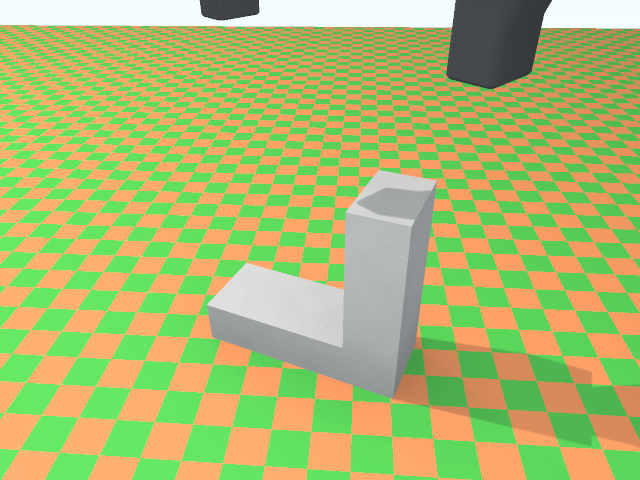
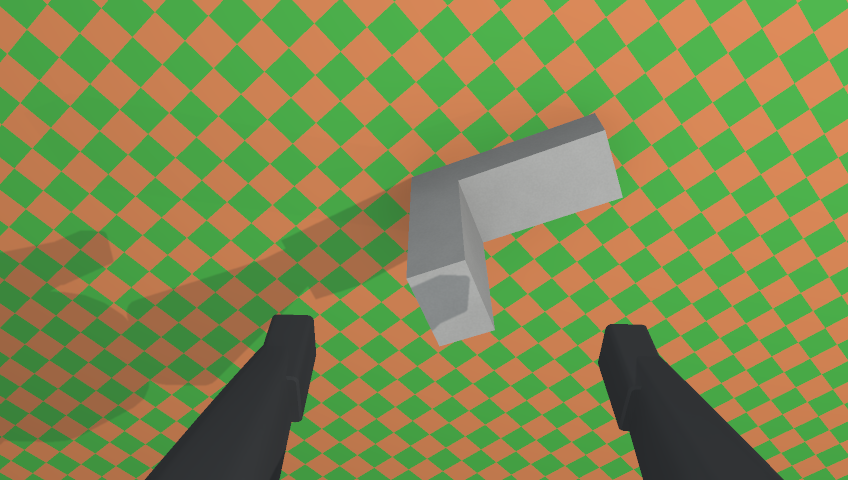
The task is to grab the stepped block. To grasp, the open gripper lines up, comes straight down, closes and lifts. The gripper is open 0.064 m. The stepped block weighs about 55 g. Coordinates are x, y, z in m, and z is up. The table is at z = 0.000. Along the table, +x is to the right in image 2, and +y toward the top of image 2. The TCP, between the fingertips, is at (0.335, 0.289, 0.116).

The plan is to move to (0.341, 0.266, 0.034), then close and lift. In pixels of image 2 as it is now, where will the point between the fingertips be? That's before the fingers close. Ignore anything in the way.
(463, 239)

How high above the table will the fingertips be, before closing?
0.034 m

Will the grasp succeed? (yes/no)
yes

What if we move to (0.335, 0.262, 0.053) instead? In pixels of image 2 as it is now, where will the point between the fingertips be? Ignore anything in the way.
(448, 278)

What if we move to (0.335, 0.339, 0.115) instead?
(465, 128)

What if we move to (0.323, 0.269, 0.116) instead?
(405, 406)

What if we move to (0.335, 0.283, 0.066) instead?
(451, 246)
